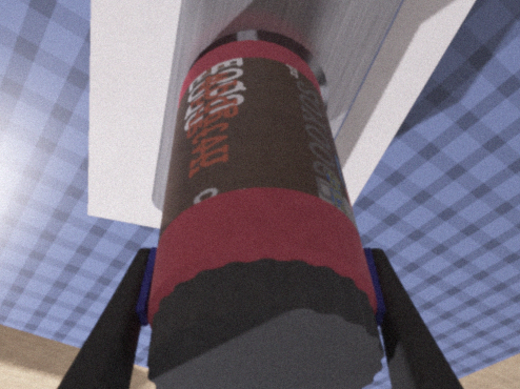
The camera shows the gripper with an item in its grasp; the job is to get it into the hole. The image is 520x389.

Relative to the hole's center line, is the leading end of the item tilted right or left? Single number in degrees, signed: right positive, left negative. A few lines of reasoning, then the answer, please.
Leading end at [250, 108]
50 mm back along its center line: [255, 190]
If it were straight, that would be at [248, 191]
The difference has a component of 7.3 px right
At about 3.07 px/mm, that's 7.3 / 3.07 = 2.4 mm
Its tail end leans asin(2.4 / 50) = 3° that way, so its leading end points left
=> -3

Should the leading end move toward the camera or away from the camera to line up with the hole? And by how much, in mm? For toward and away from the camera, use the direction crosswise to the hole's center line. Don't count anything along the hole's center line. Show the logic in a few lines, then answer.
Leading end at [250, 108], hole at [256, 102]
Gap along the axis ≈ 3.9 mm
Pushed straight in, it lands at [250, 102]
Its miss has a component of 0.5 px away from the camera
Scale that way ≈ 2.19 px/mm
Offset = 0.5 / 2.19 = 0.2 mm
=> 0.2 mm toward

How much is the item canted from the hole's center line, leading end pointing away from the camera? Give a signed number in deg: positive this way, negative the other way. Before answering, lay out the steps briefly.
If it were straight, the item would be seen about 32° from end-on
It's seen about 31° from end-on
Its tail end leans 32 - 31 = 1° toward the camera, so its leading end points away from the camera
=> 1

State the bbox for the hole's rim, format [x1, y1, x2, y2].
[183, 30, 328, 159]

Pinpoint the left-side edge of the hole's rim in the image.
[184, 100]

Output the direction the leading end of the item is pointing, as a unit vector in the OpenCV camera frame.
[-0.05, -0.73, 0.68]

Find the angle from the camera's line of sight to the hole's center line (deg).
31

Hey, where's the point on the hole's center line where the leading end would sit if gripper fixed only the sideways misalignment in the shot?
[256, 107]
